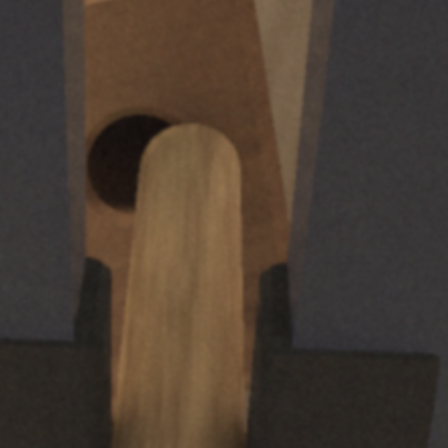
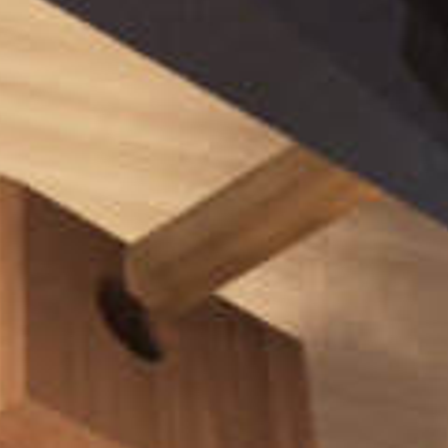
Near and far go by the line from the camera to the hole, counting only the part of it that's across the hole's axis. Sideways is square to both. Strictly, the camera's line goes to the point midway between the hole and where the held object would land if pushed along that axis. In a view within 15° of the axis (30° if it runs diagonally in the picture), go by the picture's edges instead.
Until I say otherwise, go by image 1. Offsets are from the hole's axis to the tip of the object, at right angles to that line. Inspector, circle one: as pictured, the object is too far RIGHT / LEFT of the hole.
Right

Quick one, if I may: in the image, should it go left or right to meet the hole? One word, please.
left

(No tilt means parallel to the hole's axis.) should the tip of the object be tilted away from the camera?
yes

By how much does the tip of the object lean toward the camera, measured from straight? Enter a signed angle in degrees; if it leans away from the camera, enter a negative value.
5°

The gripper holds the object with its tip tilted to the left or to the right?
The tip is tilted to the right.

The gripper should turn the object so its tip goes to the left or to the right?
So the tip goes to the left.

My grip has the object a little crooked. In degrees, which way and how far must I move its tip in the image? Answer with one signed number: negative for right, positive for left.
8°
